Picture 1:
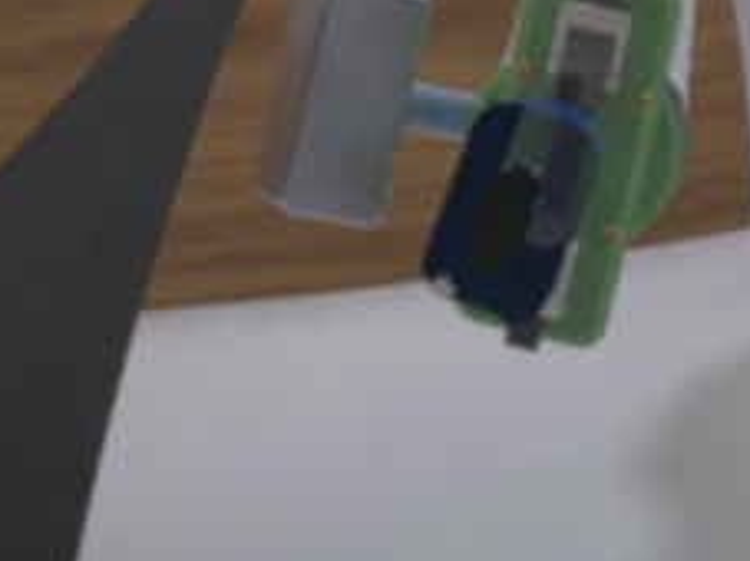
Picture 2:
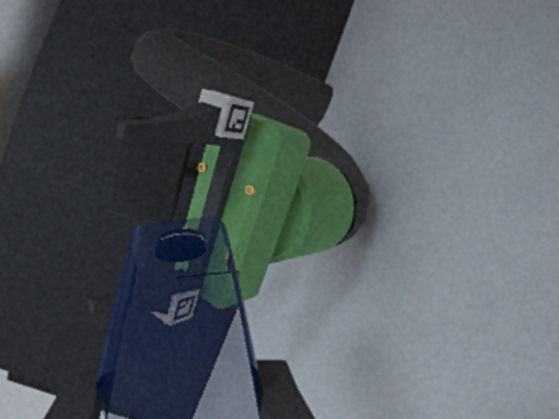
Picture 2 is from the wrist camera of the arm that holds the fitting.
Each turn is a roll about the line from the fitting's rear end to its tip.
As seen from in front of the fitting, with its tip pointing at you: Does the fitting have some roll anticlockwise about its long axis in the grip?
No
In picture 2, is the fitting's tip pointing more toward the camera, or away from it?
Away
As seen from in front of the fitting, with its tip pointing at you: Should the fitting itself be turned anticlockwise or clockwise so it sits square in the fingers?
Anticlockwise
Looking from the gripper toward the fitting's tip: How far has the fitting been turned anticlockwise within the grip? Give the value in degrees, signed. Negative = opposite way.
7
